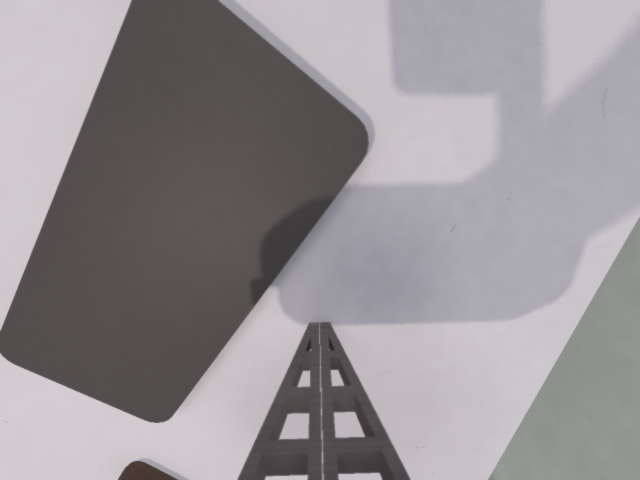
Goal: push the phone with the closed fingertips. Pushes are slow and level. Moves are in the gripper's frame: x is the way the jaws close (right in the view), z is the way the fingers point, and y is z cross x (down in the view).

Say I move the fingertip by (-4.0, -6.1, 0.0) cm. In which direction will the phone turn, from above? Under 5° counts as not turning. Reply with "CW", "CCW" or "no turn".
CCW

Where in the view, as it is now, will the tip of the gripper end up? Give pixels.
(206, 189)

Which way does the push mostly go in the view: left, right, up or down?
up

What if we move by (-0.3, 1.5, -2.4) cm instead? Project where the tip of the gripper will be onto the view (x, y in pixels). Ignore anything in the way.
(314, 404)
